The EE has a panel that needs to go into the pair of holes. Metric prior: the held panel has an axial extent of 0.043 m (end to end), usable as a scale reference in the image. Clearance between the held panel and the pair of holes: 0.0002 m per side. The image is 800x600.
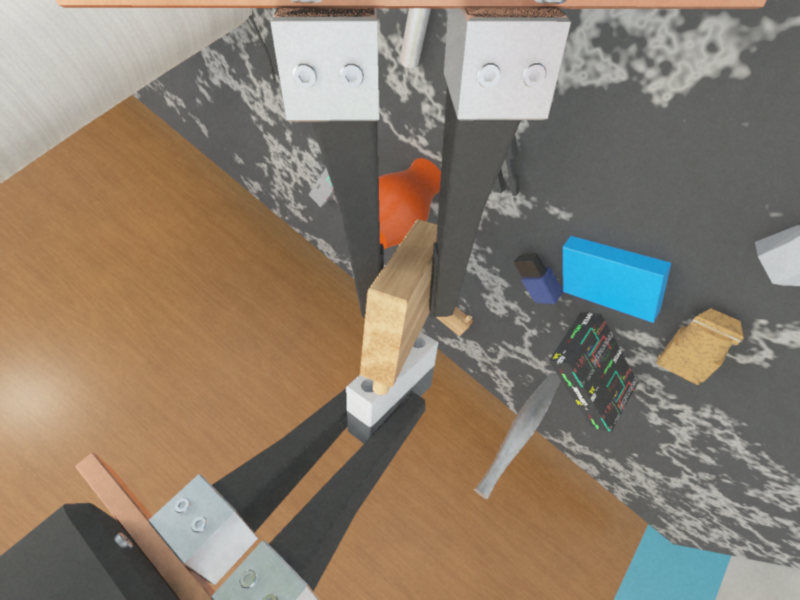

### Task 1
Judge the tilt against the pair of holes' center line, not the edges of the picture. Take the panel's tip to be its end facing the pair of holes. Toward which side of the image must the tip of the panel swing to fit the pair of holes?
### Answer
Right
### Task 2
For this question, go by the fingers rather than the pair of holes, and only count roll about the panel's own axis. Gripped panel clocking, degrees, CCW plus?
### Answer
-22°
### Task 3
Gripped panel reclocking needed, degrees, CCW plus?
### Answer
+22°
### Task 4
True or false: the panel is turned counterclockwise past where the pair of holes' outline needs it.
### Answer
True
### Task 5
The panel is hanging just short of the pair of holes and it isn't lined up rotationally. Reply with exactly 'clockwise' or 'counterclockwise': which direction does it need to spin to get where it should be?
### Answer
clockwise
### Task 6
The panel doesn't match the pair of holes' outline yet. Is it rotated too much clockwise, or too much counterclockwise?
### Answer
It's rotated too much counterclockwise.
